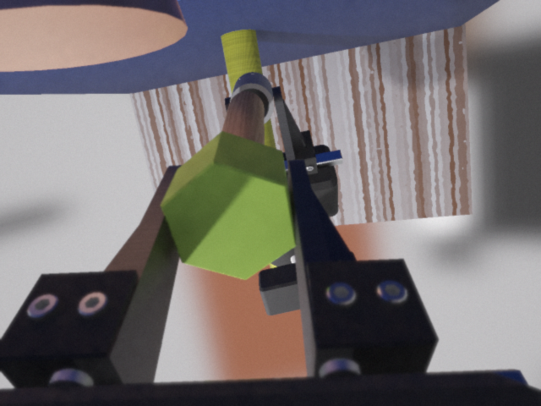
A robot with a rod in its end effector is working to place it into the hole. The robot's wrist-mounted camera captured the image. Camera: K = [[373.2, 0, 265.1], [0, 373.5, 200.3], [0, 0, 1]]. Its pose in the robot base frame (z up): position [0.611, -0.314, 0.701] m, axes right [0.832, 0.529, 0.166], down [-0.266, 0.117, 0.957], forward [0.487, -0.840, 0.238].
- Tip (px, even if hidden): (246, 108)
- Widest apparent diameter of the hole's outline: 35 px
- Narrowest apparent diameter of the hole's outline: 34 px
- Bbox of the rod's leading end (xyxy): [230, 92, 262, 124]
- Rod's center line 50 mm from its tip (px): (241, 148)
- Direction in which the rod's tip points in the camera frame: [-0.01, -0.49, 0.87]
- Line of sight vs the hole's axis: 15°
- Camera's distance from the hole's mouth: 18.0 cm
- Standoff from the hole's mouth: 3.0 mm
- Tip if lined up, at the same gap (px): (251, 107)

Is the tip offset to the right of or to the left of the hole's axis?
Left

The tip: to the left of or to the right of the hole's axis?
Left

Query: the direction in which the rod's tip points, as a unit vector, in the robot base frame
[0.55, -0.80, -0.26]
